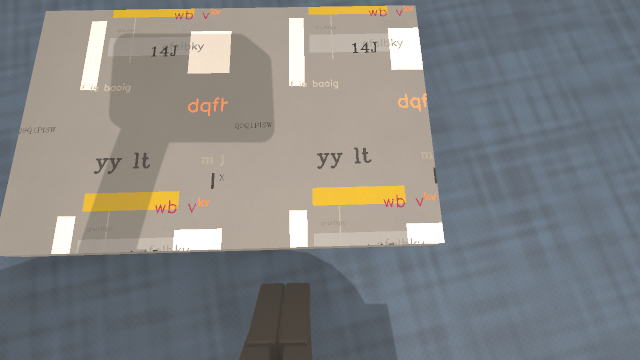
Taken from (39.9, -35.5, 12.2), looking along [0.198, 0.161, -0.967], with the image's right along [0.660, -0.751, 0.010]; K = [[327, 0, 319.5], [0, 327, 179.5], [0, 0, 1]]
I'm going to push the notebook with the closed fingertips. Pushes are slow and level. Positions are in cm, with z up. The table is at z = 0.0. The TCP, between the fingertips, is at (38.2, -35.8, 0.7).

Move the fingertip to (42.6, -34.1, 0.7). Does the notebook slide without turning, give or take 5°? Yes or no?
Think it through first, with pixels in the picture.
The push goes from (286, 311) to (336, 180).
In the picture, it goes mostly up.
The center of mass is at (231, 123).
The push's line passes right of the center of mass.
Pushing up, right of the center of mass, turns it counterclockwise.
Answer: No
